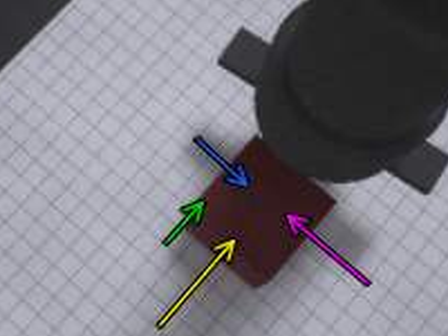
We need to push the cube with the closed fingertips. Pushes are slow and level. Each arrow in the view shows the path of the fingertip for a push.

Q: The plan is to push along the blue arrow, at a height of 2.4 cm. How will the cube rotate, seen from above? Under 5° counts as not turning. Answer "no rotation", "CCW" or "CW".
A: CW
